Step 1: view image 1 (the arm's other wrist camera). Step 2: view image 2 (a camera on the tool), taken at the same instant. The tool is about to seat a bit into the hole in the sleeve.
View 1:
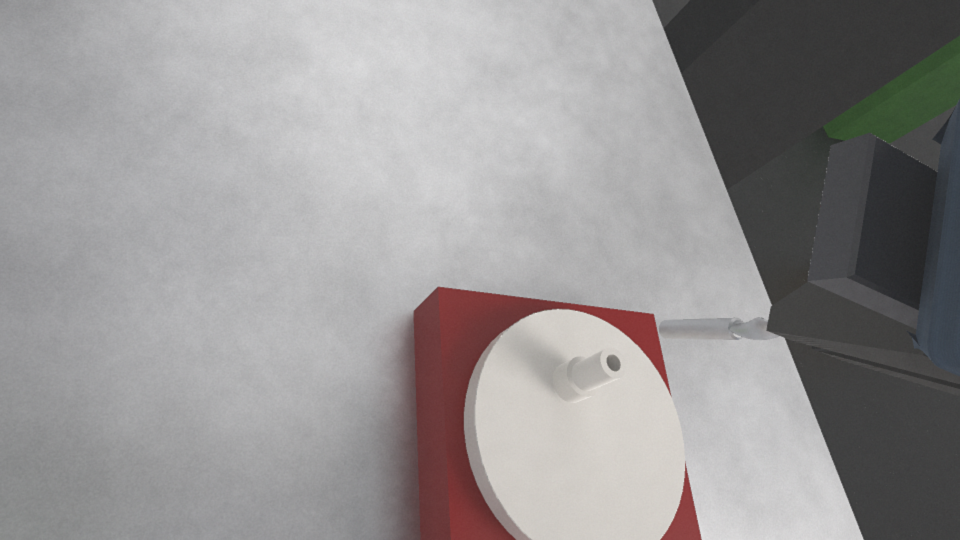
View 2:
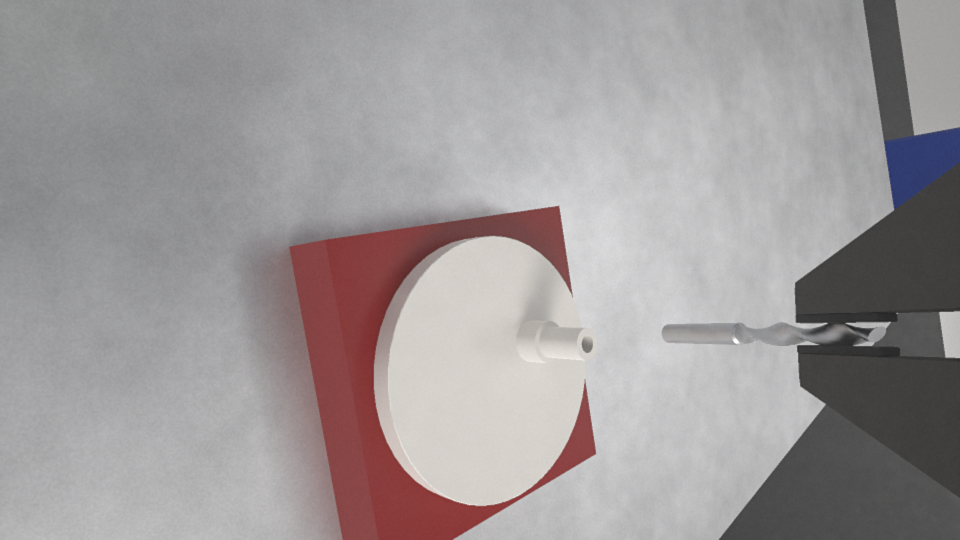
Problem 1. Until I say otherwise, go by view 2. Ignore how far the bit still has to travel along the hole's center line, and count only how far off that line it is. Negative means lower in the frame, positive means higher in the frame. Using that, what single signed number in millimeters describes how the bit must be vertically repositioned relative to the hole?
-4 mm
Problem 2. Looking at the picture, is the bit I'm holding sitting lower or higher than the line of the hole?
higher
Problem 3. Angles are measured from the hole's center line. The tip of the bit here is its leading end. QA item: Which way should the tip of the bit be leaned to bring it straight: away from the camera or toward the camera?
The tip should be leaned 20° toward the camera.
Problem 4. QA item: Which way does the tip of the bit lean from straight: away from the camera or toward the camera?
The tip leans 20° away from the camera.
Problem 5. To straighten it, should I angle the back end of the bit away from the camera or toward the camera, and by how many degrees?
Away from the camera, 20 degrees
